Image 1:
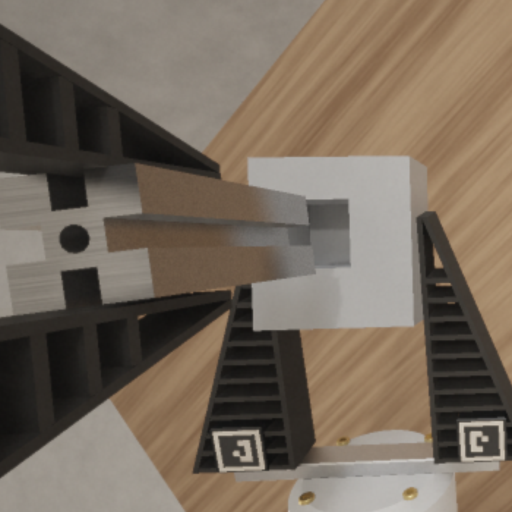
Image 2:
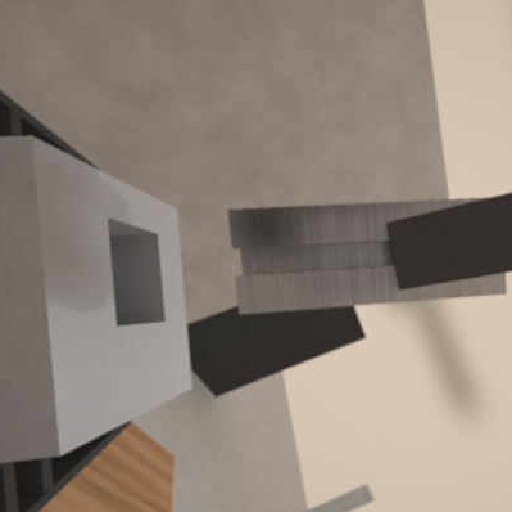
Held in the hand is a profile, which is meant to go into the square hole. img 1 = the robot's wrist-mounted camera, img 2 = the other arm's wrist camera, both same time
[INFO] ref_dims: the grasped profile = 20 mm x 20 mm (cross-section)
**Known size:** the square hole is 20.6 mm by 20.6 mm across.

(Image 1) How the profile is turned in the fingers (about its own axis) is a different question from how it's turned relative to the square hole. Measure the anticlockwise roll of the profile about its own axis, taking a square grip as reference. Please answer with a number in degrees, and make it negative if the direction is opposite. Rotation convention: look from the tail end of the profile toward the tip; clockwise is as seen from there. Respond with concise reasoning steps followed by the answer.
Across its tip, its midline runs from [265, 200] to [276, 279]
Square in the fingers, that would run from [267, 200] to [273, 279]
So it's rolled about 3° anticlockwise
=> 3
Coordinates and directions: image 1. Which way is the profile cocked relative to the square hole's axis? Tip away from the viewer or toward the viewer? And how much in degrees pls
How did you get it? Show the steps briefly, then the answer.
If it were straight, the profile would be seen about 28° from end-on
It's seen about 27° from end-on
Its tail end leans 28 - 27 = 1° toward the viewer, so its tip points away from the viewer
=> away, 1°
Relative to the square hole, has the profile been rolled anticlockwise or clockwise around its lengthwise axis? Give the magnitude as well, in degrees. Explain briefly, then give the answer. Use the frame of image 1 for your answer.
Across its tip, its midline runs from [265, 200] to [276, 279]
Matched to the square hole, that would run from [269, 200] to [271, 279]
So it's rolled about 6° anticlockwise
=> anticlockwise, 6°
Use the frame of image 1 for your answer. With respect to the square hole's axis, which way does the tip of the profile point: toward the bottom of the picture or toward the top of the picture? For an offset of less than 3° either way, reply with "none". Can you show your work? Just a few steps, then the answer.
Tip at [270, 240]
50 mm back along its center line: [97, 239]
If it were straight, that would be at [96, 241]
The difference has a component of 2.2 px toward the top of the picture
At about 6.49 px/mm, that's 2.2 / 6.49 = 0.3 mm
Its tail end leans asin(0.3 / 50) = 0° that way
=> none
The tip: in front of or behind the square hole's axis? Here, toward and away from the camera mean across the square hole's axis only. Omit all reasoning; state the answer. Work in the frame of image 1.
behind
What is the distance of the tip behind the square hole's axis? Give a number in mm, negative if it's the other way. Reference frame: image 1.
1.1
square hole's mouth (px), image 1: [314, 234]
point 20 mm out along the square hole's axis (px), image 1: [279, 233]
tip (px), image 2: [246, 261]
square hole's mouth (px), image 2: [139, 275]
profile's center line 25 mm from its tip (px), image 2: [363, 254]
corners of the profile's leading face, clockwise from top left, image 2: [227, 209], [252, 218], [260, 303], [239, 314]
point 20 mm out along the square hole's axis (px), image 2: [238, 268]
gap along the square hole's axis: 22.2 mm
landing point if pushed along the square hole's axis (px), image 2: [134, 269]
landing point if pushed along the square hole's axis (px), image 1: [310, 239]
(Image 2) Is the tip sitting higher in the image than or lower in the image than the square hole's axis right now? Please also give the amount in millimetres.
higher, 1.3 mm
